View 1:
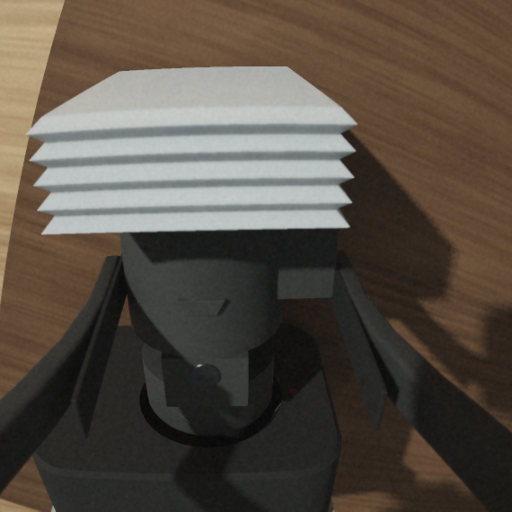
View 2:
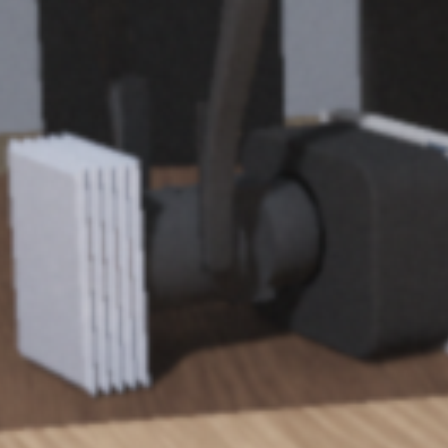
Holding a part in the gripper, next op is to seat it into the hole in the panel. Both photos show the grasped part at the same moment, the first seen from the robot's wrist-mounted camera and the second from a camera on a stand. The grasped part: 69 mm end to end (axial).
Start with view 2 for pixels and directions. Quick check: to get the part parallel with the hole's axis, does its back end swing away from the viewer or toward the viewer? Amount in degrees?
0 deg
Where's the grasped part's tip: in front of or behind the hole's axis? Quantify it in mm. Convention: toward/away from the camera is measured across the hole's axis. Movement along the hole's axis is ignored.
0 mm
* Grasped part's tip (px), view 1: (210, 393)
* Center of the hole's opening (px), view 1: (210, 394)
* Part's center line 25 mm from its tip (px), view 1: (206, 302)
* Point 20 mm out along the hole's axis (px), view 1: (206, 324)
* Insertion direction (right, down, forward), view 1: [0.02, 0.89, 0.45]
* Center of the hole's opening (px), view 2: (293, 229)
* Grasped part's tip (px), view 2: (292, 230)
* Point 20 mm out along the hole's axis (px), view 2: (227, 238)
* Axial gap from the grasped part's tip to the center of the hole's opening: 0 mm
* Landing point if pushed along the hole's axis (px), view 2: (293, 230)
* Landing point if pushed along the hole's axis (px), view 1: (210, 394)
